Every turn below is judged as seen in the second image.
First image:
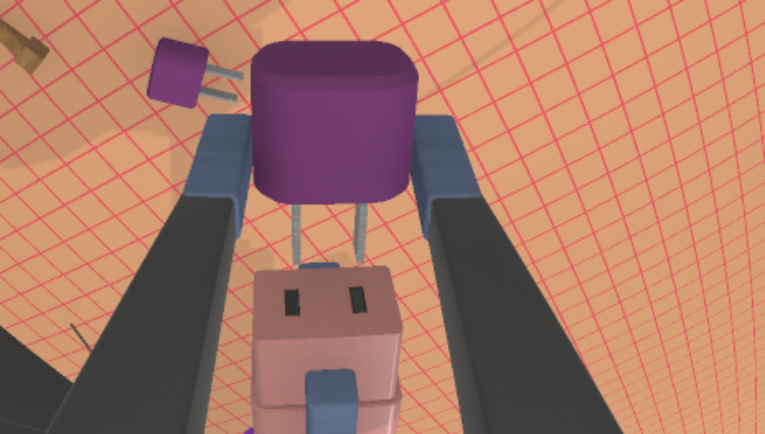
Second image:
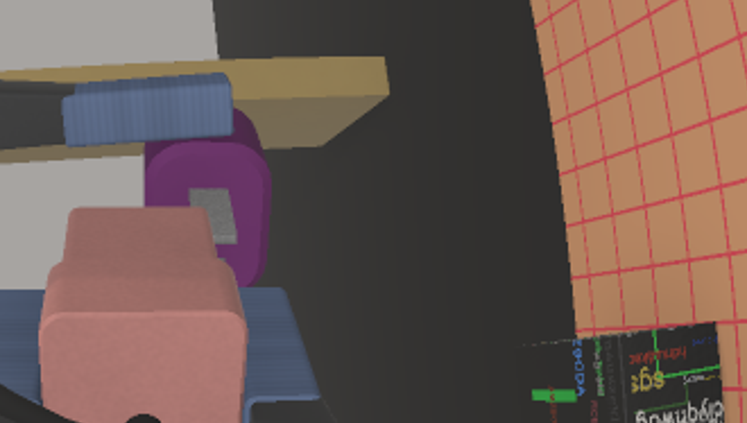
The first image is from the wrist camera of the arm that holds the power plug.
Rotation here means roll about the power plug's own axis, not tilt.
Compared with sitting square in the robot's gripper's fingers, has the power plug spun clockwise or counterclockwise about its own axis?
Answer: clockwise
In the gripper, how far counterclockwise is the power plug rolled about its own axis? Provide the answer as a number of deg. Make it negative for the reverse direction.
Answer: -4
